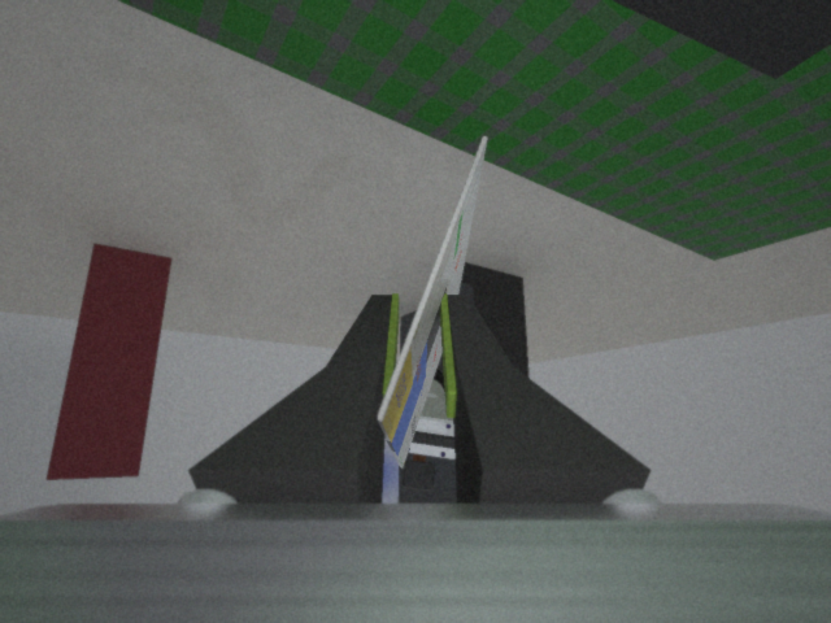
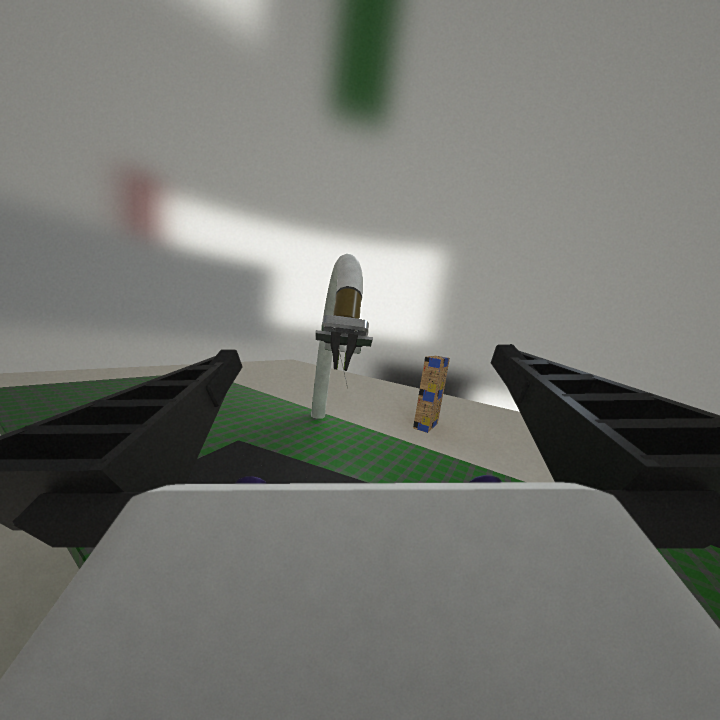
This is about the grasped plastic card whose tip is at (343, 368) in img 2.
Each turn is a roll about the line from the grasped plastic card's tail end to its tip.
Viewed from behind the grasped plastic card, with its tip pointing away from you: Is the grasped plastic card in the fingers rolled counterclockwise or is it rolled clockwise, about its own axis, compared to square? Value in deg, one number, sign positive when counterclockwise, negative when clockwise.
-19
